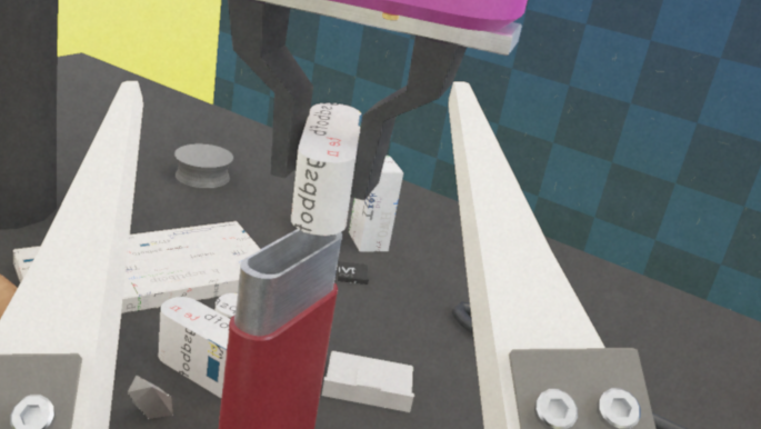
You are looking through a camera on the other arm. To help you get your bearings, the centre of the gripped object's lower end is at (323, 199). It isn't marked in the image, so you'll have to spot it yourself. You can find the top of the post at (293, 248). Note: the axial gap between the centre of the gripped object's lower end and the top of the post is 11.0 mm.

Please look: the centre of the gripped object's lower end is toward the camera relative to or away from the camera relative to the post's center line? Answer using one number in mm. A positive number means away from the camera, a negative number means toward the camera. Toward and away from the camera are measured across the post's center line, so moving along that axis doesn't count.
+19
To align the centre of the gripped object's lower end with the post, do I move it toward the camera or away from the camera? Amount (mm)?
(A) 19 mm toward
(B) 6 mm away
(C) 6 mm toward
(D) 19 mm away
A
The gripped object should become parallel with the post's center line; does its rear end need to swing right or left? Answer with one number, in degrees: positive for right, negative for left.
+1.4
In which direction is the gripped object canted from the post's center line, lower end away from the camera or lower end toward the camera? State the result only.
Away
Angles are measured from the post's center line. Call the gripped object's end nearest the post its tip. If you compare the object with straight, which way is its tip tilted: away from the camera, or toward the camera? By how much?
Away from the camera, 2.1 degrees
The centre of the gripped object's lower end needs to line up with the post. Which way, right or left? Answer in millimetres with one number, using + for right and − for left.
-8
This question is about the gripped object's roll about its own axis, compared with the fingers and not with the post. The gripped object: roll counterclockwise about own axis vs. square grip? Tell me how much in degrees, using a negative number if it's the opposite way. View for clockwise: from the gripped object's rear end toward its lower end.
+15.5
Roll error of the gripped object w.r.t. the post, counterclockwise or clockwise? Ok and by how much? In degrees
Counterclockwise, 28.8°
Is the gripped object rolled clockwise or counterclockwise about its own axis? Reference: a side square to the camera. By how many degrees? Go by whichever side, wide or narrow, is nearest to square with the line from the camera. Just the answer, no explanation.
Clockwise, 2.3°
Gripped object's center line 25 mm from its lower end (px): (331, 134)
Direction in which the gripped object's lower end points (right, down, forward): [-0.11, 0.88, 0.46]
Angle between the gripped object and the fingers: 2.5°
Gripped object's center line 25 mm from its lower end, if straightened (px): (333, 133)
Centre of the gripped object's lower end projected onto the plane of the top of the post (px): (319, 226)
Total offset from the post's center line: 20 mm
